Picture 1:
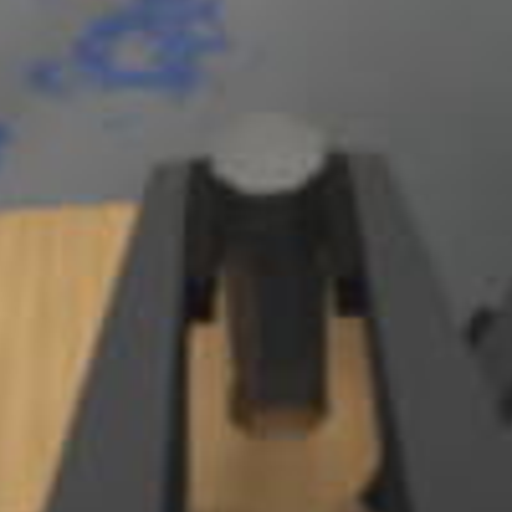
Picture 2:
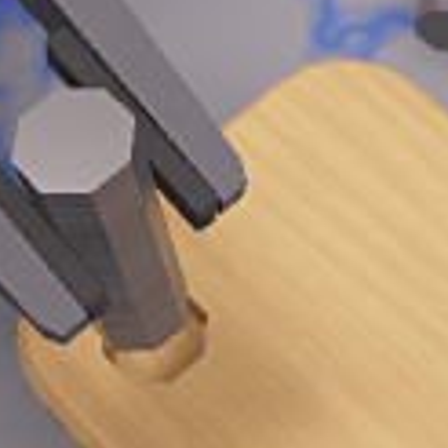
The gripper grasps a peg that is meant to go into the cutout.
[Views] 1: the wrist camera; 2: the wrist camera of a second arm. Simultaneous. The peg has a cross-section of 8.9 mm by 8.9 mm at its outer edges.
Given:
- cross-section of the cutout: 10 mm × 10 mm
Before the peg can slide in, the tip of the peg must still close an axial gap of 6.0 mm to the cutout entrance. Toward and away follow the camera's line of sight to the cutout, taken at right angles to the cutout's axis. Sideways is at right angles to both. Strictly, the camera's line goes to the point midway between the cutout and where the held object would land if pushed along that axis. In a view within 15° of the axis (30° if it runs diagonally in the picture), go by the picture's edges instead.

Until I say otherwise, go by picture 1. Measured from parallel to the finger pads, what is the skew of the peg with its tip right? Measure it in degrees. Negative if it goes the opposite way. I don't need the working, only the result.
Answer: 0
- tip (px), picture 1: (280, 367)
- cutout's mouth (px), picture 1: (278, 402)
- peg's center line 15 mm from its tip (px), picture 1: (273, 263)
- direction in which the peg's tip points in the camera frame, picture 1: [0.02, 0.72, 0.70]
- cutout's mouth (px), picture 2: (154, 333)
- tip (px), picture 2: (138, 306)
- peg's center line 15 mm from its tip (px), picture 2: (107, 228)
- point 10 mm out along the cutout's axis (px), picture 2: (135, 287)
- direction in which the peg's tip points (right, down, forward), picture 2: [-0.01, 0.52, 0.85]
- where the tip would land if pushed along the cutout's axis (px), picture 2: (149, 333)
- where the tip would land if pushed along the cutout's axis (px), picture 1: (282, 404)
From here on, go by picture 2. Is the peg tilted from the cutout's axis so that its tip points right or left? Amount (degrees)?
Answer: 0°
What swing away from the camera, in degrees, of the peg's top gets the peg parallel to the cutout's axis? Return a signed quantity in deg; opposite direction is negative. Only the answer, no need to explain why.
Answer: 0
